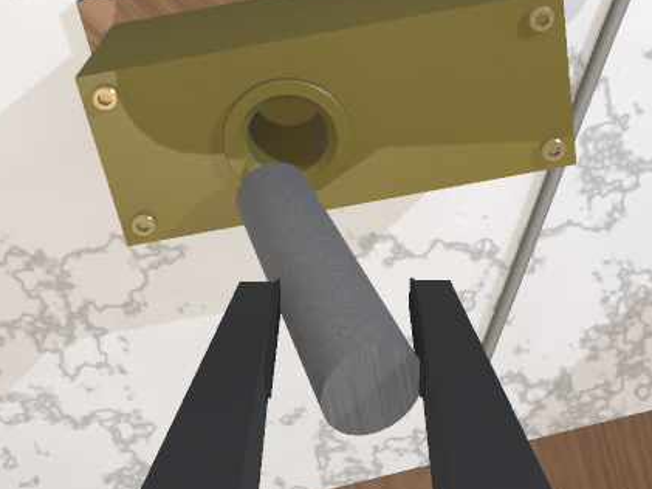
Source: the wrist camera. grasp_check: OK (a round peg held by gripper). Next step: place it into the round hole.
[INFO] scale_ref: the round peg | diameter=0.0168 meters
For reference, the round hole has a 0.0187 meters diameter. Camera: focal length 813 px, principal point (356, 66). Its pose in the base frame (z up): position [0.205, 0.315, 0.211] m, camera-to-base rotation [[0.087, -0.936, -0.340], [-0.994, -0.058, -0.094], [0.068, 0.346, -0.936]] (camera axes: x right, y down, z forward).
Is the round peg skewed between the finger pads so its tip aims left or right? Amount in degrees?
left, 18 degrees
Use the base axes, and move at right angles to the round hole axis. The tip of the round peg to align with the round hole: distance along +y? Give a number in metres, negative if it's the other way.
-0.0025
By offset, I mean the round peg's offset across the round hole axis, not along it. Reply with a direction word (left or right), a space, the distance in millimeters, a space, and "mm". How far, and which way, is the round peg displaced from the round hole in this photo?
left 2.7 mm
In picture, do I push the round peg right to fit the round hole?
Yes
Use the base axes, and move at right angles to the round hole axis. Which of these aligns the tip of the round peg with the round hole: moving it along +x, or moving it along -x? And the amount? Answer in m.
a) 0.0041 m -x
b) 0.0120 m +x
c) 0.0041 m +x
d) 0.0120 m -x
b
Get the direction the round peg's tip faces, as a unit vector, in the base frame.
[-0.04, 0.26, -0.97]
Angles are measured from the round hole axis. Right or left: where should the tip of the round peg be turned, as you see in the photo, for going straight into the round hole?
right
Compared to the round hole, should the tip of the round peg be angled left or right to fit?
Right.
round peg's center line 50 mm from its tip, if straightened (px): (265, 343)
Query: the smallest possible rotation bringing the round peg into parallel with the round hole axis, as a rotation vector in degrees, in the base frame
[-15, -2, 0]
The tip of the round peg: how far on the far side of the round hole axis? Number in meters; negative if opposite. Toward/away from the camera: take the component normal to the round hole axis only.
0.0119
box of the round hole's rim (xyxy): [246, 103, 328, 177]
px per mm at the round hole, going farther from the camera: 4.0
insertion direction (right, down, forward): [-0.07, -0.35, 0.94]
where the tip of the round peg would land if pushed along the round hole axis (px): (273, 187)
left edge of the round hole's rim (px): (245, 139)
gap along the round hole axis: 0.0040 m
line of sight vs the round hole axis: 25 degrees
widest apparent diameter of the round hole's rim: 83 px
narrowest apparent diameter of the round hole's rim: 74 px
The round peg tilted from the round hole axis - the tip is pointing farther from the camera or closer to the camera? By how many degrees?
farther, 2 degrees
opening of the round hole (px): (287, 141)
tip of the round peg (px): (273, 196)
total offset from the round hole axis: 0.0122 m
